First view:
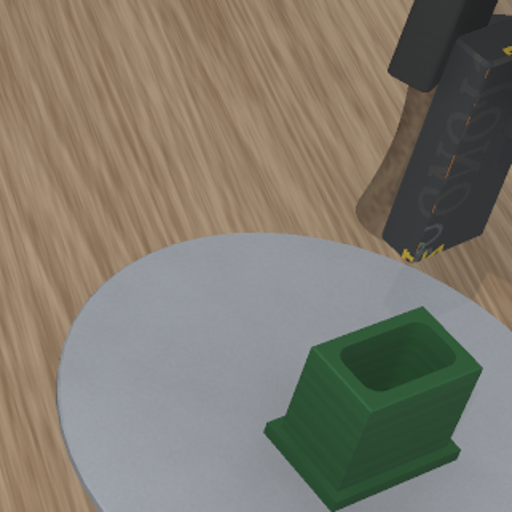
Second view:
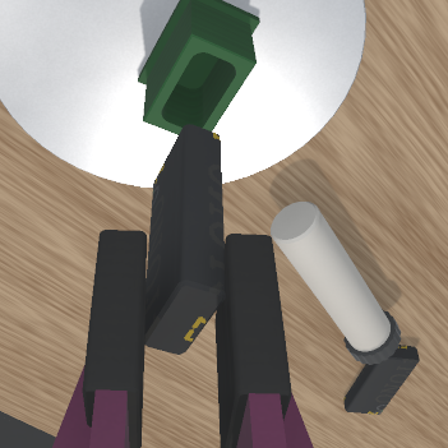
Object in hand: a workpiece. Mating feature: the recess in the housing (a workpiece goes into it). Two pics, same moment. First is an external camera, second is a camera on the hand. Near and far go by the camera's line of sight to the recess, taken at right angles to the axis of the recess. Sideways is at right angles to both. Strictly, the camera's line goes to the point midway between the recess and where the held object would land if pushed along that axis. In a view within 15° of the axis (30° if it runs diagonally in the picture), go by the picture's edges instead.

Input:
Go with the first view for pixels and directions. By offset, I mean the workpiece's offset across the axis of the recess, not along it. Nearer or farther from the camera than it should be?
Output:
farther
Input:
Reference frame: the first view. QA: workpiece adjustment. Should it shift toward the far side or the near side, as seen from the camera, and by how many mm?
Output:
Near side, 0.7 mm
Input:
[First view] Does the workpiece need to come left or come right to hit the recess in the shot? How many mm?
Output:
Right, 2.9 mm
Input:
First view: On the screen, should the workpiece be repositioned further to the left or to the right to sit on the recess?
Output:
It should be repositioned further to the right.
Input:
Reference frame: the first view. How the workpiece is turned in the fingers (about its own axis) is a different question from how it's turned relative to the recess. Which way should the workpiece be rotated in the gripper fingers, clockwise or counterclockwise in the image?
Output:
Counterclockwise
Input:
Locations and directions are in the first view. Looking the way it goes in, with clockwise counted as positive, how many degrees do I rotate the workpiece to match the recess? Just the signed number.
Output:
+3
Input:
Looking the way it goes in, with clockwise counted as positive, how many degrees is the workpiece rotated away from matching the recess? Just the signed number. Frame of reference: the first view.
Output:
-3
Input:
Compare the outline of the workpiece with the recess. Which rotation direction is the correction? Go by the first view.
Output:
Clockwise
